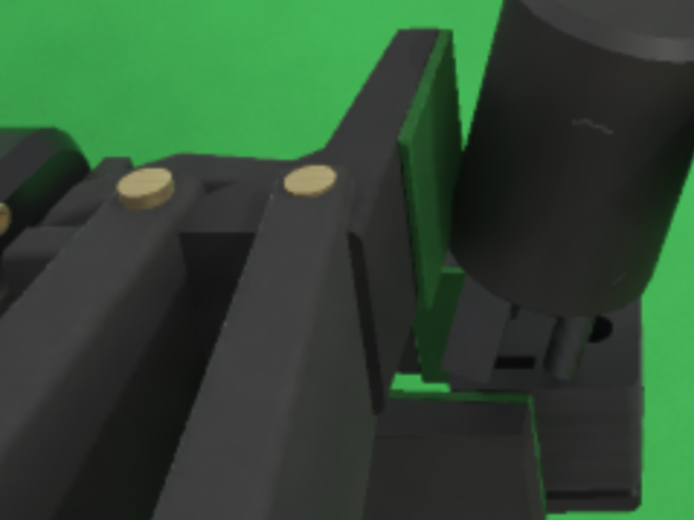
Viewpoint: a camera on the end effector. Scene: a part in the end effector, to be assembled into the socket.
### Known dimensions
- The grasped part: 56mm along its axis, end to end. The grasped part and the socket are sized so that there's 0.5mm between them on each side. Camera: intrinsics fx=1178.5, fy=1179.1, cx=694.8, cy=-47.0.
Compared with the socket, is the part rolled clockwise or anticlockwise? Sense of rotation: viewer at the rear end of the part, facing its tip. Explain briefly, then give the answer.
Across its tip, its midline runs from (458, 334) to (576, 374)
Matched to the socket, that would run from (455, 341) to (577, 367)
So it's rolled about 9° clockwise
Answer: Clockwise
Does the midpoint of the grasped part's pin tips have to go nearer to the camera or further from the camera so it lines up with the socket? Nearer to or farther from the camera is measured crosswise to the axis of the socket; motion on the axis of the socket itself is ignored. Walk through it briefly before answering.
Tip at (517, 354), socket at (550, 329)
Gap along the axis ≈ 3.7 mm
Pushed straight in, it lands at (518, 375)
Its miss has a component of 42.3 px nearer to the camera
Scale that way ≈ 5.12 px/mm
Offset = 42.3 / 5.12 = 8.3 mm
Answer: Further
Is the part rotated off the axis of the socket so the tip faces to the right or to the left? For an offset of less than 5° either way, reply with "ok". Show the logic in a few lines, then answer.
Tip at (517, 354)
50 mm back along its center line: (616, 28)
If it were straight, that would be at (490, 12)
The difference has a component of 124.2 px to the right
At about 8.75 px/mm, that's 124.2 / 8.75 = 14.2 mm
Its rear end leans asin(14.2 / 50) = 16° that way, so its tip points to the left
Answer: Left
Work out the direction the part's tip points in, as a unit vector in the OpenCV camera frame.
[-0.29, 0.88, 0.38]
